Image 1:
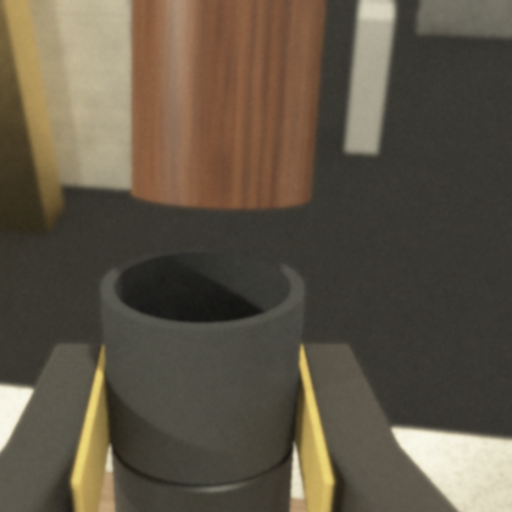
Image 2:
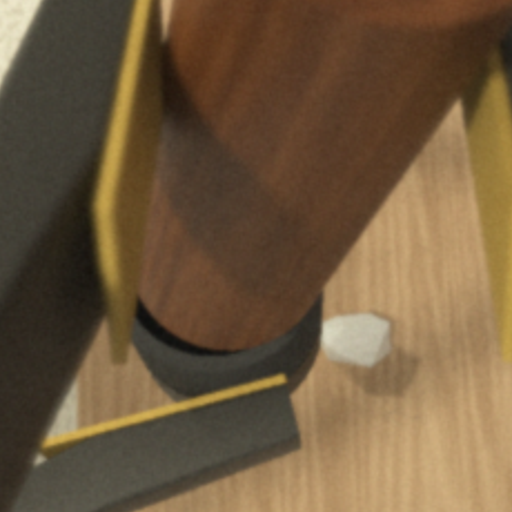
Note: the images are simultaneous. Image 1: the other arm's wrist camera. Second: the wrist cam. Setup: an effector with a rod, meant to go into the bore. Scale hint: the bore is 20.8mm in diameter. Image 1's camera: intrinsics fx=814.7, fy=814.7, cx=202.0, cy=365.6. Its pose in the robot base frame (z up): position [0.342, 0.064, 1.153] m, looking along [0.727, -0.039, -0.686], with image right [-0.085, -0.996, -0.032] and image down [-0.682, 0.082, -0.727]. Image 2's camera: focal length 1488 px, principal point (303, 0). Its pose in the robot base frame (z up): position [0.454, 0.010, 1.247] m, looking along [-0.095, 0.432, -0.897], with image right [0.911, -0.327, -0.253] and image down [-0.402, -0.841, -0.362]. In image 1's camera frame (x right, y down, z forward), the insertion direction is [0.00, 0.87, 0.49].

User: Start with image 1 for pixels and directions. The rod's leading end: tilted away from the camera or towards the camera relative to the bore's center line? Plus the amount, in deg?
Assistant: 9° towards
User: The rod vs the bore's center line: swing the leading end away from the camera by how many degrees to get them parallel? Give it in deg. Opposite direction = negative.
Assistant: 9
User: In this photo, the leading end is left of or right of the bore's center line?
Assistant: Right
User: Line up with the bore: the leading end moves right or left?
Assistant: Left
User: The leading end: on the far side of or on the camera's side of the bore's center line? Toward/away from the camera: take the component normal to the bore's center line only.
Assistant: Far side
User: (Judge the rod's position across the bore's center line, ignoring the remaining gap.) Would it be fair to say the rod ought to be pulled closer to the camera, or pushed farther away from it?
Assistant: pulled
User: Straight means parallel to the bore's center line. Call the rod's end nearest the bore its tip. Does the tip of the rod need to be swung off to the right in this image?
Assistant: Yes.
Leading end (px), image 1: (220, 194)
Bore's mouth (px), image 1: (202, 284)
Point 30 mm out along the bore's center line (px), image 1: (202, 6)
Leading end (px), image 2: (228, 250)
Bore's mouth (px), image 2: (213, 260)
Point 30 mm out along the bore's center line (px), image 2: (192, 178)
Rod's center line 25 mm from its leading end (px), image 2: (259, 175)
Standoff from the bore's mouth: 10.3 mm
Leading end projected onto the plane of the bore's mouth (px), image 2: (233, 274)
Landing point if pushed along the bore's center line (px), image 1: (219, 278)
